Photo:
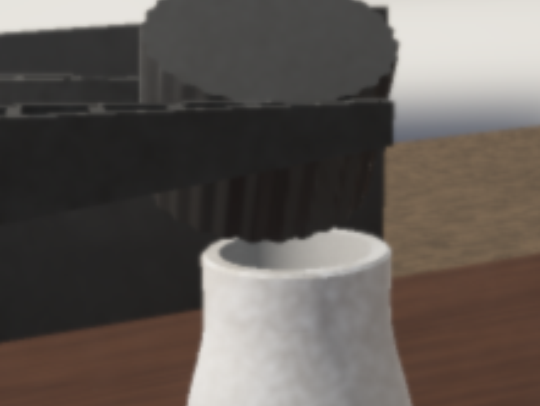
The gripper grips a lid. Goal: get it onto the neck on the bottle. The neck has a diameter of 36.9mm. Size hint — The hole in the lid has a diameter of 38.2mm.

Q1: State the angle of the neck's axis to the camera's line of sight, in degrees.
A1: 75°
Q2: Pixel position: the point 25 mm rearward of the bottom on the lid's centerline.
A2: [267, 46]
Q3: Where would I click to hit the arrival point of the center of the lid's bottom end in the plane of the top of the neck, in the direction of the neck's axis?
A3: [256, 251]
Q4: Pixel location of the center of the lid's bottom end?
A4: [254, 168]
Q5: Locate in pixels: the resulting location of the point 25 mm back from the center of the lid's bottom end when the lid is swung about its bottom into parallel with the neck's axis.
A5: [249, 28]
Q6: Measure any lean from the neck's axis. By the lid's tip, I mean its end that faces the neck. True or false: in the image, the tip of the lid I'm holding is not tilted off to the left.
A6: False
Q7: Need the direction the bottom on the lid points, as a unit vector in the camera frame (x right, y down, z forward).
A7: [-0.04, 0.67, 0.75]
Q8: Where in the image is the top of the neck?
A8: [295, 249]
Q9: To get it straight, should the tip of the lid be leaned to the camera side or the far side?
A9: Lean it 26° to the camera side.
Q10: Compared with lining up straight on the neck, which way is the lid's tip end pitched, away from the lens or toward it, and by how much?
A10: Away from the lens, 26°
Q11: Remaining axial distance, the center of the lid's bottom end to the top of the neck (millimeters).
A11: 16.1 mm
